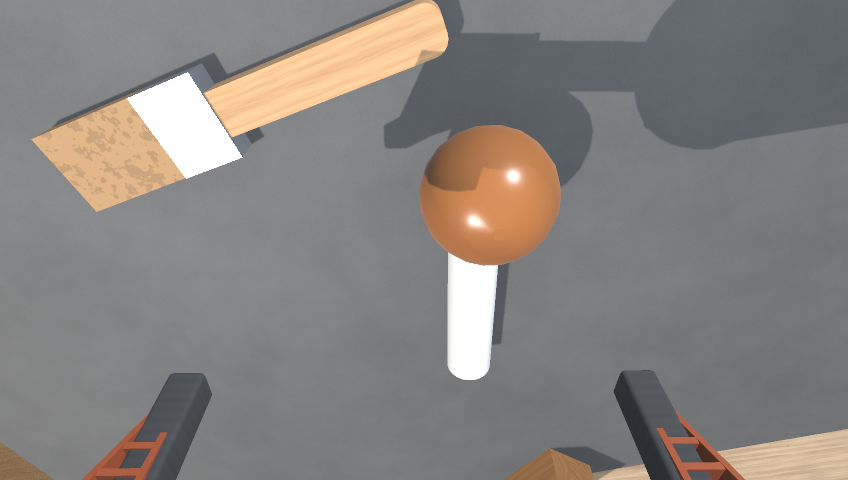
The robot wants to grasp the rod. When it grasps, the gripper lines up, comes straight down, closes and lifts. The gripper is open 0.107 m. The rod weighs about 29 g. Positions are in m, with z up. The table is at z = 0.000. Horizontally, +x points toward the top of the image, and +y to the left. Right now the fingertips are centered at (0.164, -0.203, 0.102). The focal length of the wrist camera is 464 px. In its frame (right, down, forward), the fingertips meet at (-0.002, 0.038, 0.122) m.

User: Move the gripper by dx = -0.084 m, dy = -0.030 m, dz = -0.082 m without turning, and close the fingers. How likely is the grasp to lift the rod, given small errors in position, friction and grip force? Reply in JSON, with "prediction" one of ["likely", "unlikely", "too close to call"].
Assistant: {"prediction": "unlikely"}
